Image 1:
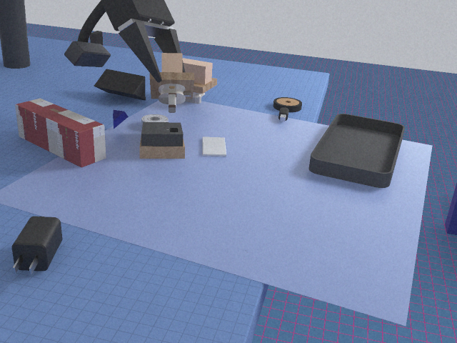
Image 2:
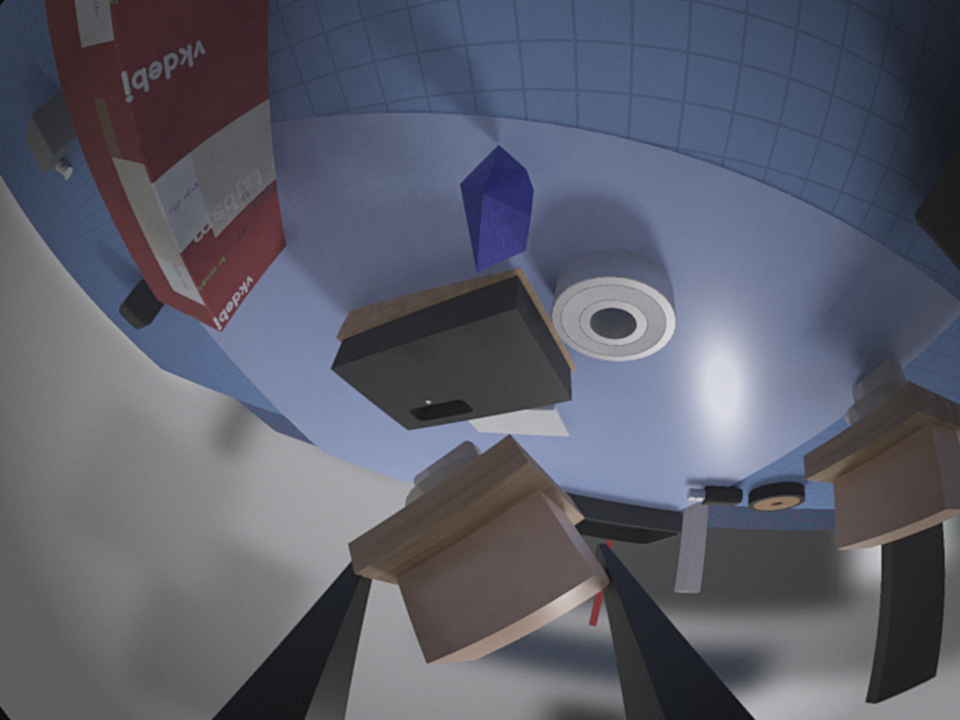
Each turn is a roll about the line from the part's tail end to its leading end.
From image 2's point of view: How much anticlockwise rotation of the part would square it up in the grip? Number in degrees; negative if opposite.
-30

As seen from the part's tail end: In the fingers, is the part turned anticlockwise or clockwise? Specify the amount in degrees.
anticlockwise, 30°

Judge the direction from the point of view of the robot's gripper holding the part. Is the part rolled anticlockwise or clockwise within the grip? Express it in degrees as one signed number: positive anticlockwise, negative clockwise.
30

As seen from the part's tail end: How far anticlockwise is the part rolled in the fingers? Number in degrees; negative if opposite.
30
